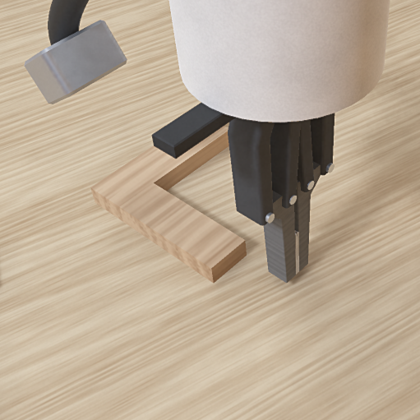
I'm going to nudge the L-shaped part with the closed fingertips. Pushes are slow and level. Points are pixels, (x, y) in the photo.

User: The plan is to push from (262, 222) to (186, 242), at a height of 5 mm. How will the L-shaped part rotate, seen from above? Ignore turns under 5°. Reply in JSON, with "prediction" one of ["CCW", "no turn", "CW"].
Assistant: {"prediction": "CW"}
